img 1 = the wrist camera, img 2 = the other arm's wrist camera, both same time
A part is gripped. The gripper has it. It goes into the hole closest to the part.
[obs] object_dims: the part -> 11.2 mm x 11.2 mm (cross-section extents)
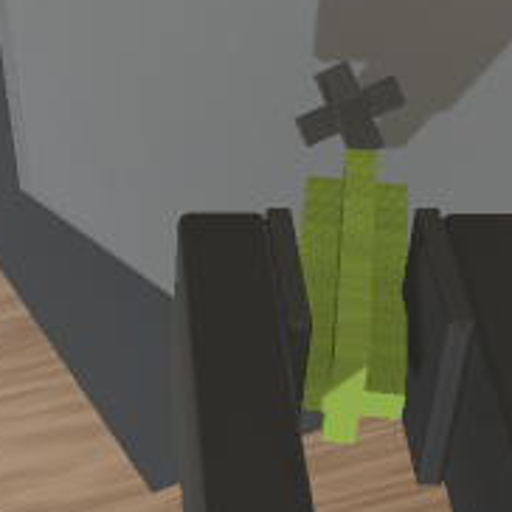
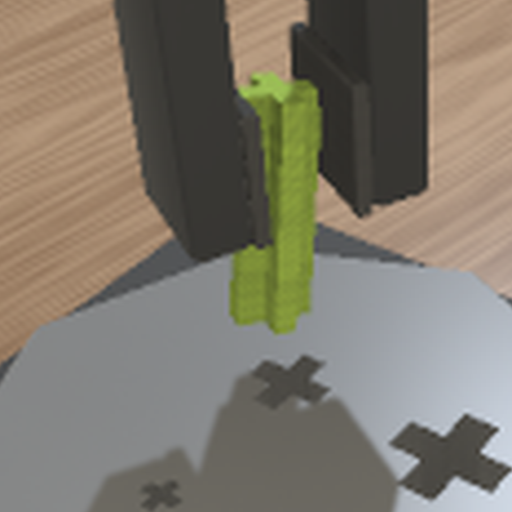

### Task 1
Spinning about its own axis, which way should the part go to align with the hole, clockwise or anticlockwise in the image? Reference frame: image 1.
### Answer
It should go anticlockwise.

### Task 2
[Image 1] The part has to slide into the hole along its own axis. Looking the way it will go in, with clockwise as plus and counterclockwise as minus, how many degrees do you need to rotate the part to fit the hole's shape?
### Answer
-28°

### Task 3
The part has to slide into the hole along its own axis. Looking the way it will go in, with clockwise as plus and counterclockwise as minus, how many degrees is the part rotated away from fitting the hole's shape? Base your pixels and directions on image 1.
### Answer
+28°

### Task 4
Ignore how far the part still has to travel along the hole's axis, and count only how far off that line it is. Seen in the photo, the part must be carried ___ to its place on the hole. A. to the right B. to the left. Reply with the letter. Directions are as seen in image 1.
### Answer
A

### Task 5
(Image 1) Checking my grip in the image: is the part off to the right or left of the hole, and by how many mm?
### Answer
Left, 1.6 mm

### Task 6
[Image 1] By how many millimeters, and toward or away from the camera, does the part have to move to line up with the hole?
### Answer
4.8 mm toward the camera.

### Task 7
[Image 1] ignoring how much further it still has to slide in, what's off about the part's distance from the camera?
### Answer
it's too far

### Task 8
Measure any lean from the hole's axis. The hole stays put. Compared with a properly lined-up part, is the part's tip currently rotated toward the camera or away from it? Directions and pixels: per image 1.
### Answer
The tip is rotated 2° toward the camera.

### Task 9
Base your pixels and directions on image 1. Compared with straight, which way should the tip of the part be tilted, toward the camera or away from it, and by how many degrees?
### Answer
Away from the camera, 2°

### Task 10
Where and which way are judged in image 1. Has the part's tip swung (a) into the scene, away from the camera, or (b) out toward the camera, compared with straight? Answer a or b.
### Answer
b

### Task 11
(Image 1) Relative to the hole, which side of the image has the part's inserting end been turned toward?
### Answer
Right

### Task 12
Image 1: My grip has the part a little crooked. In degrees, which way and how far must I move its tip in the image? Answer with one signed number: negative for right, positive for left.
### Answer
10°
